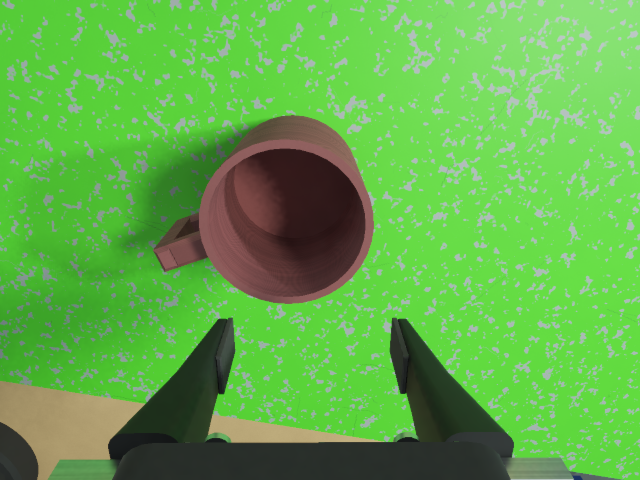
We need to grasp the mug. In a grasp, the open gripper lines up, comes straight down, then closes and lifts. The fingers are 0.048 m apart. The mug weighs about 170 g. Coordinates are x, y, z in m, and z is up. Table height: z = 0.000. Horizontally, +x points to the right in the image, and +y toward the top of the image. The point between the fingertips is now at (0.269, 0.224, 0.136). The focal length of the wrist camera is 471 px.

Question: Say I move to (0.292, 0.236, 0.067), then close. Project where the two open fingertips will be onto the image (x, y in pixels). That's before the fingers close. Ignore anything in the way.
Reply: (311, 222) and (421, 222)

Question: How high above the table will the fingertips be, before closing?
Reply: 0.067 m

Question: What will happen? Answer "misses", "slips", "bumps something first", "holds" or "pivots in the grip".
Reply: holds

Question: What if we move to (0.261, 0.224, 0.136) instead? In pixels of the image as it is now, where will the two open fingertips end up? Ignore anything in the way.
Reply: (211, 334) and (367, 334)

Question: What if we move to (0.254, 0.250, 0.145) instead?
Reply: (167, 272) and (346, 272)

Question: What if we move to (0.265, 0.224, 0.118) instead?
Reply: (232, 305) and (372, 305)

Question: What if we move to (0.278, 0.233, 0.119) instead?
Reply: (267, 283) and (411, 283)
